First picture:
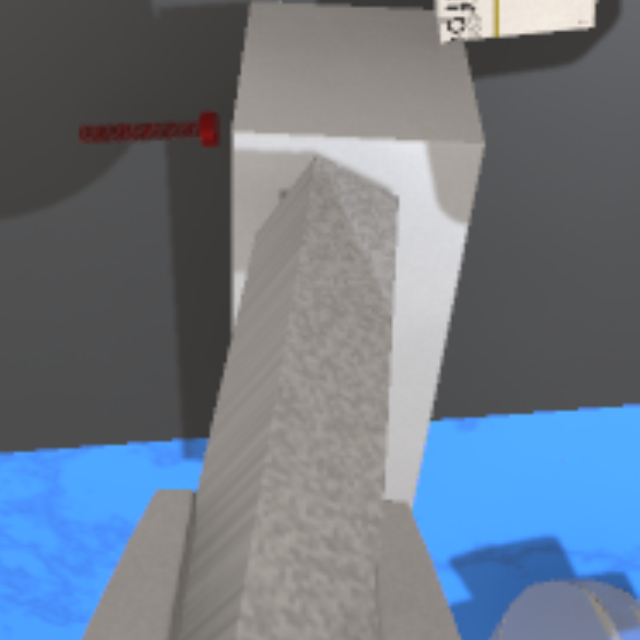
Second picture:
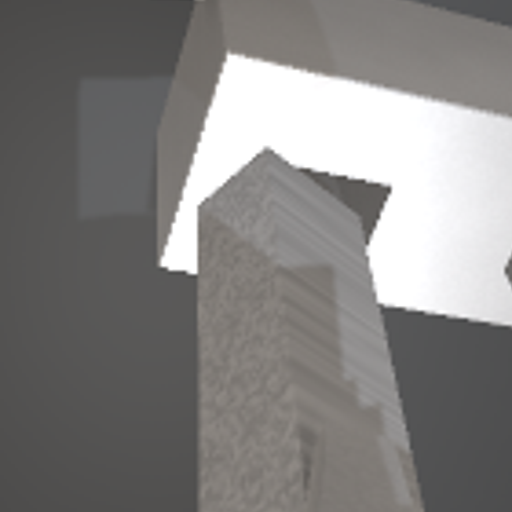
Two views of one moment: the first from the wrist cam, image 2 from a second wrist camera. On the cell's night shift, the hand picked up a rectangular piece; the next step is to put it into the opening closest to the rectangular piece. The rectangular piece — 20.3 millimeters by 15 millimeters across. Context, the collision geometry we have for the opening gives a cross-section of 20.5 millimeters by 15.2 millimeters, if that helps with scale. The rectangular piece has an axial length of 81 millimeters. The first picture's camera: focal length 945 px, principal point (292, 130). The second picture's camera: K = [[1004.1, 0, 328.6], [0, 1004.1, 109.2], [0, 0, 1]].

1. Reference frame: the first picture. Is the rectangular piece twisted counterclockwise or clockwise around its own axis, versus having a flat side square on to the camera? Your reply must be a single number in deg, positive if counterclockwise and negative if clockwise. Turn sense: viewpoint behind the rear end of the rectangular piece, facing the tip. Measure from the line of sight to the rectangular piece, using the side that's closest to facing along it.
-24.4

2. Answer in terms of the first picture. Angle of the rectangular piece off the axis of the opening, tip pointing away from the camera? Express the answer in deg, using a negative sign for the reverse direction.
0.8

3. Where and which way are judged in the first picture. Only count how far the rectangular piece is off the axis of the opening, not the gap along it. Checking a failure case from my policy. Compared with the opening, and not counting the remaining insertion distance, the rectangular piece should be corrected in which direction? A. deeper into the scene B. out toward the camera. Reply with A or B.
A

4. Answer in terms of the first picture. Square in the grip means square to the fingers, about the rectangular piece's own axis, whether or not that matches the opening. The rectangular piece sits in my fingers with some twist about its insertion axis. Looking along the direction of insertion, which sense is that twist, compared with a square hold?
Clockwise

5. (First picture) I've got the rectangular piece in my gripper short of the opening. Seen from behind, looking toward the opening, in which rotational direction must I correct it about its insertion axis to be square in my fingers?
Counter-clockwise

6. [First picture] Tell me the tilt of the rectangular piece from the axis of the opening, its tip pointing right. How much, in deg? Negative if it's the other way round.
4.9

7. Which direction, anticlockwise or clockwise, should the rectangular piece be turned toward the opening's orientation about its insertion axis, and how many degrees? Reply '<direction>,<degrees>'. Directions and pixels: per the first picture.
anticlockwise,27.3

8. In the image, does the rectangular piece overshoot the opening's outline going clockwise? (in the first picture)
Yes.

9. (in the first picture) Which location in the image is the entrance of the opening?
(324, 238)

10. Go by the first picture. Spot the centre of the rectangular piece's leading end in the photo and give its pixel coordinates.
(325, 215)

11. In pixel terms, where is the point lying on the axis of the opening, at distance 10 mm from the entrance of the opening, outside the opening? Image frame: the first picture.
(323, 282)

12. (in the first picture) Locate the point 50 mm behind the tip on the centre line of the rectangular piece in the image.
(285, 490)

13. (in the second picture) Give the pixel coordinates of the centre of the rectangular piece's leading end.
(279, 211)

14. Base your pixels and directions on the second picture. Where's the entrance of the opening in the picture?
(315, 213)

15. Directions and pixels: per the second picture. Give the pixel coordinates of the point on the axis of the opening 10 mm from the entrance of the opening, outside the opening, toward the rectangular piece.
(325, 252)

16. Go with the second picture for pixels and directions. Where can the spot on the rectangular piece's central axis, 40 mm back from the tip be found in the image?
(304, 422)

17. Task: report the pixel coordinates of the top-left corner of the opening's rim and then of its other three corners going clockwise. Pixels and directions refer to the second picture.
(267, 159), (393, 185), (360, 263), (238, 240)

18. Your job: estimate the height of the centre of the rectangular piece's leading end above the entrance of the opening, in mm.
1 mm

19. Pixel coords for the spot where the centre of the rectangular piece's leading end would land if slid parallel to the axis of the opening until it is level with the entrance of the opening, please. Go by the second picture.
(278, 207)

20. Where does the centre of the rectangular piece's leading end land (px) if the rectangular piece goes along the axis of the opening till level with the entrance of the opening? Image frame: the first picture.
(325, 211)
